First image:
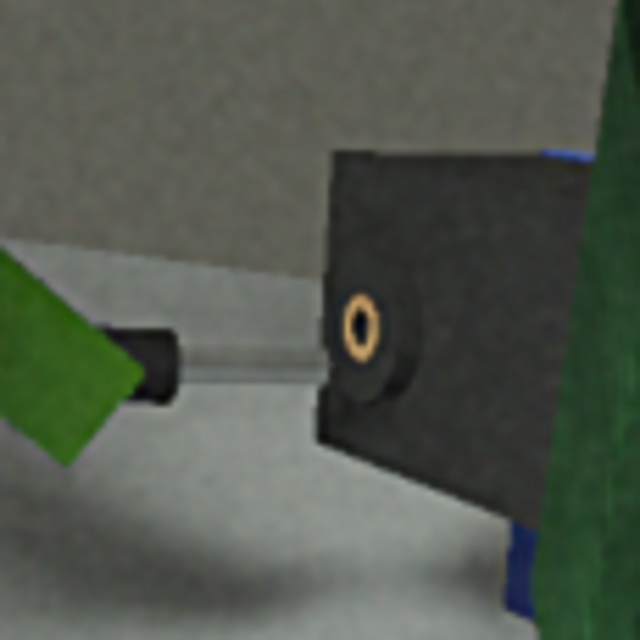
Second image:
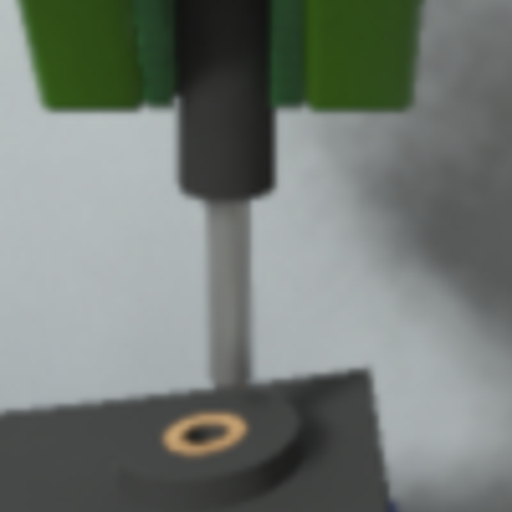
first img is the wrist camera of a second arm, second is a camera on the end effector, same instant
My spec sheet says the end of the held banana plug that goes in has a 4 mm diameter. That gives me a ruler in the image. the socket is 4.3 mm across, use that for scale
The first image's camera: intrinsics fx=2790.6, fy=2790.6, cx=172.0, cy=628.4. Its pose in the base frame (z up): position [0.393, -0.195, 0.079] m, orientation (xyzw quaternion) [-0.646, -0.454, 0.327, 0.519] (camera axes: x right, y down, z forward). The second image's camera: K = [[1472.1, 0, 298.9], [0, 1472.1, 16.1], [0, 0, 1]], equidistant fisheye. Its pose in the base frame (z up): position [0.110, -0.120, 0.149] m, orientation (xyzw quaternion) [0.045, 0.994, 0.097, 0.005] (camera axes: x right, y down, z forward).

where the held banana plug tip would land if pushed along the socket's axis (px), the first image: (347,366)
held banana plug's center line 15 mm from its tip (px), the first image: (196,366)
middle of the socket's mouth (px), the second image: (204,433)
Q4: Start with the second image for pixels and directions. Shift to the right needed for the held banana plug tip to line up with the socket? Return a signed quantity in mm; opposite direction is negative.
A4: -3.0
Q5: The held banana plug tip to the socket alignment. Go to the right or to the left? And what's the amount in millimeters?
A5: 3.0 mm left
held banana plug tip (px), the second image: (230,382)
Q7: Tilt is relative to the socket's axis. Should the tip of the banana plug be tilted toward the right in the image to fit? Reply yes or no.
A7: yes
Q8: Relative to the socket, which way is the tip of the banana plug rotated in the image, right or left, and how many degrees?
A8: Left, 8 degrees
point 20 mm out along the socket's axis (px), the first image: (193,330)
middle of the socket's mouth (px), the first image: (360,327)
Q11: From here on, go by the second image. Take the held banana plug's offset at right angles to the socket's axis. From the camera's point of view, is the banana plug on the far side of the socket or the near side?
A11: The far side
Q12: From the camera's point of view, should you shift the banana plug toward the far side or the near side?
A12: The near side
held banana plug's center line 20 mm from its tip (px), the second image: (226,164)
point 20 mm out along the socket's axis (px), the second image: (163,214)
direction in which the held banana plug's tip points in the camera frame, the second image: [0.00, 0.98, 0.20]
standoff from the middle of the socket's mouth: 2.3 mm
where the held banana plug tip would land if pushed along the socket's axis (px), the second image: (234,406)
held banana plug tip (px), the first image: (328,366)
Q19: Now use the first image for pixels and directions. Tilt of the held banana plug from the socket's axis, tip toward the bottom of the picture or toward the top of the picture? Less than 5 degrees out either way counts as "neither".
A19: neither
